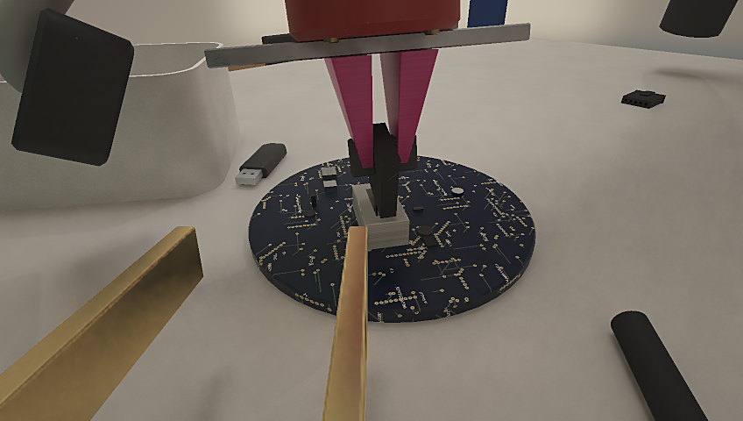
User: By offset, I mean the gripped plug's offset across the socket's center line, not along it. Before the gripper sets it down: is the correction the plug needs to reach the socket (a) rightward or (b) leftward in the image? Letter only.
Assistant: b

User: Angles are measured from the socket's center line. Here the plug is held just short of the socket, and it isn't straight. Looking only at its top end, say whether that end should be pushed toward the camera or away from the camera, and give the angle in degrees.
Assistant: Away from the camera, 13°

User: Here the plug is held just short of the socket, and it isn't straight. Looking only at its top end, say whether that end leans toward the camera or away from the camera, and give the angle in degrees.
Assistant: Toward the camera, 13°

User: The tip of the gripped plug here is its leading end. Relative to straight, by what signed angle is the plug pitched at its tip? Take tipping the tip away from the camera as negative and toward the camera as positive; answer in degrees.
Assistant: -13°

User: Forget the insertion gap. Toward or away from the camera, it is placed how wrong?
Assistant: Too much toward the camera

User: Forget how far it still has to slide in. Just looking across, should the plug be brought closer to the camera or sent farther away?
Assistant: farther away
